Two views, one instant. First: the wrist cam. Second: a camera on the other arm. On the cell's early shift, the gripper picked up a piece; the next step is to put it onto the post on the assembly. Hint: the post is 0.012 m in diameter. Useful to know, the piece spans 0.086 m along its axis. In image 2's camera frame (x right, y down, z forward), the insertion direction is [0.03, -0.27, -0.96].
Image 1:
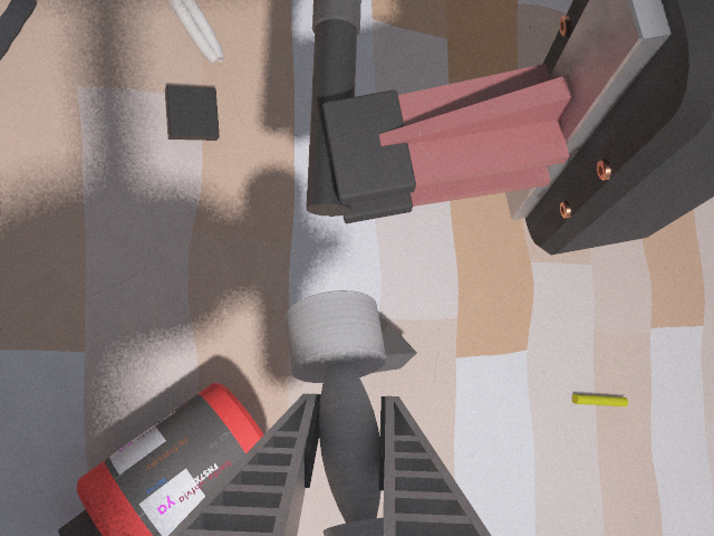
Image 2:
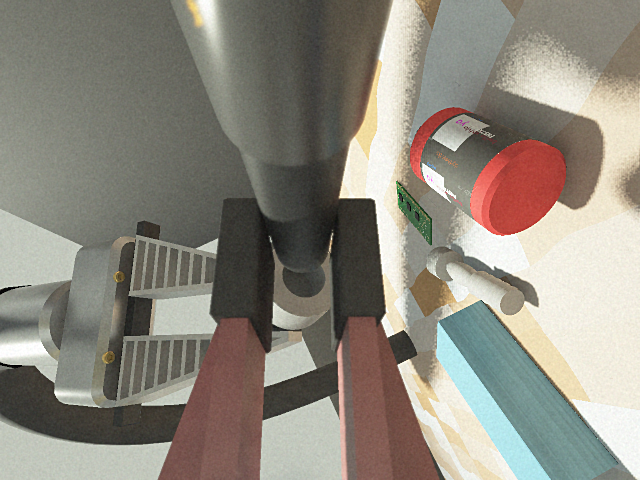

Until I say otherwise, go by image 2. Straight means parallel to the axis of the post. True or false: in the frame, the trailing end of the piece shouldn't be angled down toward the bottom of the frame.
True

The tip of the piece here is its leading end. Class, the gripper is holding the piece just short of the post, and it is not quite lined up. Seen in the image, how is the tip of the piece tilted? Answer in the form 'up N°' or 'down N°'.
up 11°

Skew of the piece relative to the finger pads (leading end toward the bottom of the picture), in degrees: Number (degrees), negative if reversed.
-11

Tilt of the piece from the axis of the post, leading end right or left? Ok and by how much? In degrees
right, 16°

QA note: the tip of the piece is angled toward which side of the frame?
Right

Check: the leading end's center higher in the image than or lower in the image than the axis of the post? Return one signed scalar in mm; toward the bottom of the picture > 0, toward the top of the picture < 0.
1.9
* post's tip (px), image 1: [328, 210]
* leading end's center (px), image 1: [331, 310]
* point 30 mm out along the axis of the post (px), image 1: [323, 321]
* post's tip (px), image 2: [302, 246]
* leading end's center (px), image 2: [304, 276]
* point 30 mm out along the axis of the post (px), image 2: [303, 271]
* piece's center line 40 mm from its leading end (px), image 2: [276, 313]
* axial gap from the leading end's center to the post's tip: 27.2 mm
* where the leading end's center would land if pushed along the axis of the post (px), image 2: [302, 254]
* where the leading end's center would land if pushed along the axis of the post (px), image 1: [335, 210]

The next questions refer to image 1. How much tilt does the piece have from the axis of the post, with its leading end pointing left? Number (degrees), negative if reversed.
9

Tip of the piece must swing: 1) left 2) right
2
